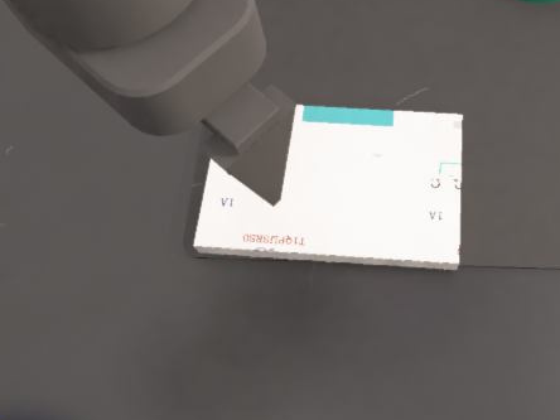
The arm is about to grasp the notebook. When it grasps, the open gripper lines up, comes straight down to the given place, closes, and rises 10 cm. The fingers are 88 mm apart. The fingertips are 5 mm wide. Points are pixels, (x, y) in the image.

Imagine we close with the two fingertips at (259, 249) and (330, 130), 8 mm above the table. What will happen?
A finger hits the notebook on the way in.
